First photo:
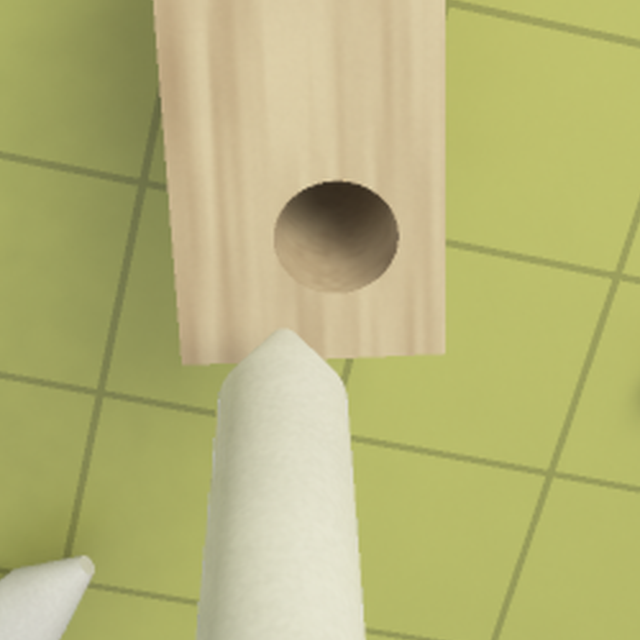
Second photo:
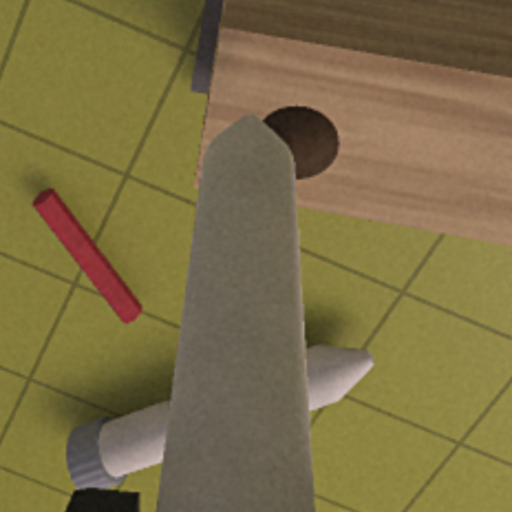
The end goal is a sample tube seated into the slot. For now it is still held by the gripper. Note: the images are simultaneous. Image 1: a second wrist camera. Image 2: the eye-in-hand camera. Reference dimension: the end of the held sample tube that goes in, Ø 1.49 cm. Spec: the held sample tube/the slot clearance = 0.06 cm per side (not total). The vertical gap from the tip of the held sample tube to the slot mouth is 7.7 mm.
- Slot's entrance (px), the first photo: (336,238)
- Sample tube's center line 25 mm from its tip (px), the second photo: (246,211)
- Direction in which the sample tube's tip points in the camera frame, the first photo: [-0.03, -0.30, 0.95]
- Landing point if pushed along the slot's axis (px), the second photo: (250,101)
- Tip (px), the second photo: (249,122)
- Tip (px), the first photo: (283,341)
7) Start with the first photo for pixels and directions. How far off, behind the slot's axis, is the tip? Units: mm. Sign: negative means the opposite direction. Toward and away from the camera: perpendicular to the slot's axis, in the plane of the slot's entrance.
10.2
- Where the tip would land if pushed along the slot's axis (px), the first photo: (284,309)
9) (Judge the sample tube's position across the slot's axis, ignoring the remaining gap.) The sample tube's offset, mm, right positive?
-7.0 mm
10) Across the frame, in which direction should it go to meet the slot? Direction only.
right
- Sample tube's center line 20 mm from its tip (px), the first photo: (282,441)
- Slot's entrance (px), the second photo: (296,143)
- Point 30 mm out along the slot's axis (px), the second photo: (302,249)
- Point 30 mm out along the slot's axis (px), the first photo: (345,371)
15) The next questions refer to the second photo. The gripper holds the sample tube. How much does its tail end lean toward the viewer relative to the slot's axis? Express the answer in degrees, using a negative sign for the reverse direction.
0
